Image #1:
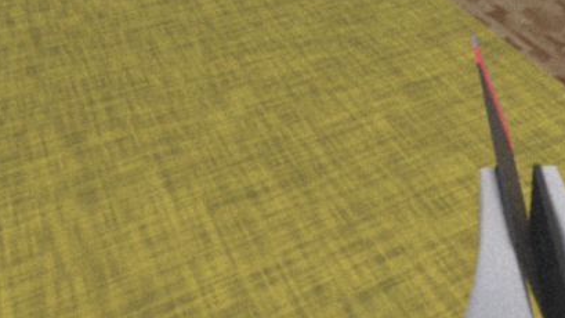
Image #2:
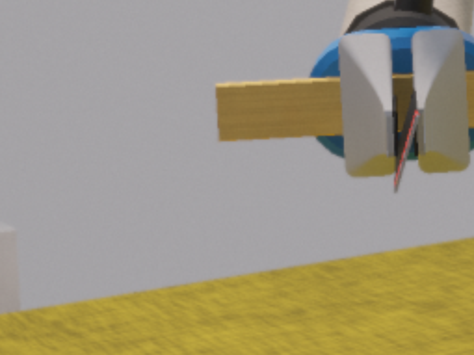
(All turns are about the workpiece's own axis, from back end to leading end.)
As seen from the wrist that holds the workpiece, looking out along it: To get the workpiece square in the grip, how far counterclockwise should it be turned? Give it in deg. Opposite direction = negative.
-19.2

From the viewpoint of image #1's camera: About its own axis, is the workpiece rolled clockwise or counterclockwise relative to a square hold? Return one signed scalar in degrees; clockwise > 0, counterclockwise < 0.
-19.2

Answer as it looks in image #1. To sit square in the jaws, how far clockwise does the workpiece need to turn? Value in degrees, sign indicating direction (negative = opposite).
19.2
